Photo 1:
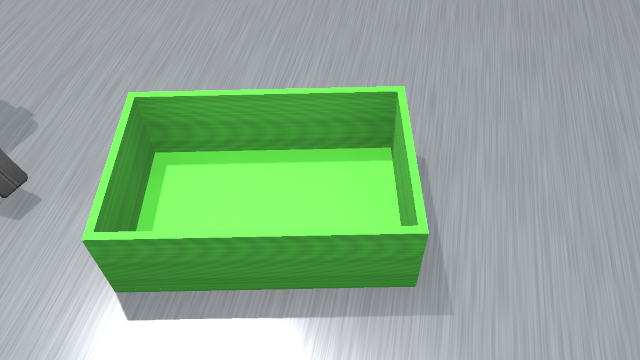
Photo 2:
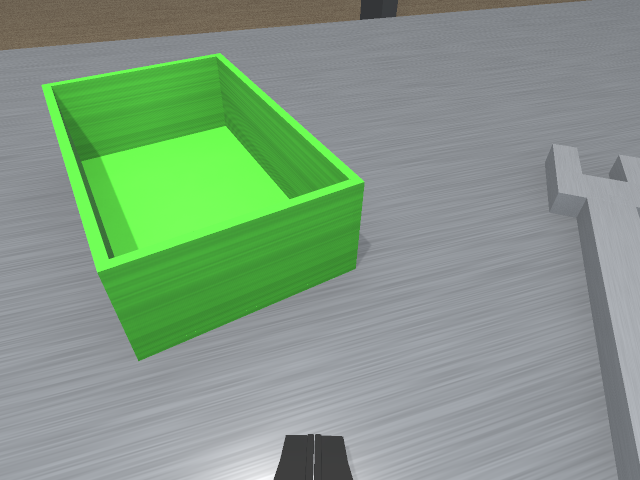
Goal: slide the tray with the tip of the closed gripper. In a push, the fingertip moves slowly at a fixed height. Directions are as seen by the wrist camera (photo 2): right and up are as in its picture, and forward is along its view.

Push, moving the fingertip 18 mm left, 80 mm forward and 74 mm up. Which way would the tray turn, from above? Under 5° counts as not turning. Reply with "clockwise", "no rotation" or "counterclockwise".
counterclockwise

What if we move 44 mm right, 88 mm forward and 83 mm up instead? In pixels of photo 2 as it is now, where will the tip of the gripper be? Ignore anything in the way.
[406, 187]

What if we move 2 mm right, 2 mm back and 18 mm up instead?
[319, 383]

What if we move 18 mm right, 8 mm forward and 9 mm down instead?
[373, 460]
